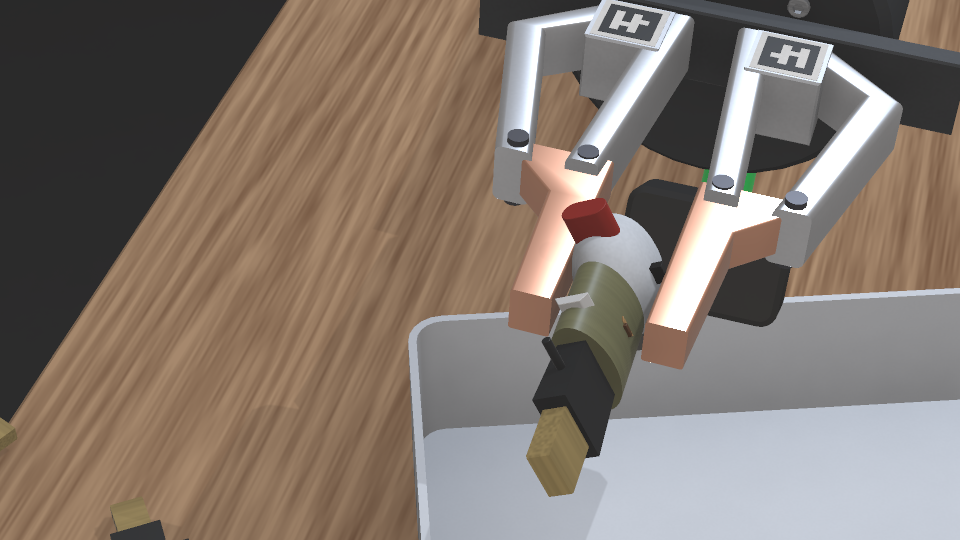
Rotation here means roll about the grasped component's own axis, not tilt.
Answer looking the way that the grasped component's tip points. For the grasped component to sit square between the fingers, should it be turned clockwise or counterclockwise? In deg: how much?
Counterclockwise, 28°
